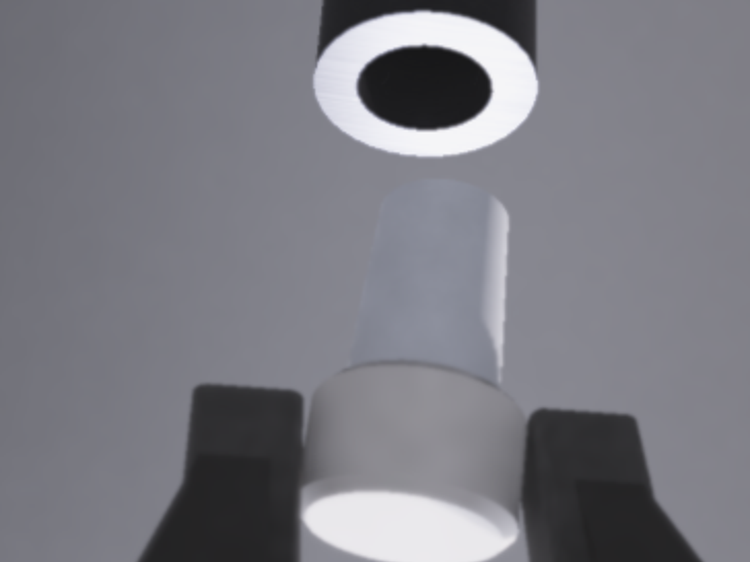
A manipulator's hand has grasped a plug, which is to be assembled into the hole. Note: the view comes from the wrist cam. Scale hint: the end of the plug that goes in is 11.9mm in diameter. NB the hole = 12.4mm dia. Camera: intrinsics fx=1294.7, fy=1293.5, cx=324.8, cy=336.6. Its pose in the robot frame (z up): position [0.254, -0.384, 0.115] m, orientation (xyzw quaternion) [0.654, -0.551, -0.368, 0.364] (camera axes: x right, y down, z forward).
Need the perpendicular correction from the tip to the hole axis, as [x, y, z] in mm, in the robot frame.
[-1.0, 2.1, 0.0]
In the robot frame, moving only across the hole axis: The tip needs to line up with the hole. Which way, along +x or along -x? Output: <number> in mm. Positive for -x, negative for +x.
1.0
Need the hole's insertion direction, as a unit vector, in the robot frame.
[0.00, 0.00, -1.00]
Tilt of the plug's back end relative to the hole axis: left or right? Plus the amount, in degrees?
left, 4°
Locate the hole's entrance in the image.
(424, 89)
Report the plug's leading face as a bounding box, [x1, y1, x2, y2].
[381, 179, 507, 250]
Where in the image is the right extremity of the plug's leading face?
(507, 222)
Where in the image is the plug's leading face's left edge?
(381, 210)
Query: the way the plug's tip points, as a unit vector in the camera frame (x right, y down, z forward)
[0.15, -0.87, 0.47]
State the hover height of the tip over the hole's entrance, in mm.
13.8 mm
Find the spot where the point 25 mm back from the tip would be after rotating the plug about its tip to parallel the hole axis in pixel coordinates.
(431, 495)
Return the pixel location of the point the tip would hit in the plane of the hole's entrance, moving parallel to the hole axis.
(449, 86)
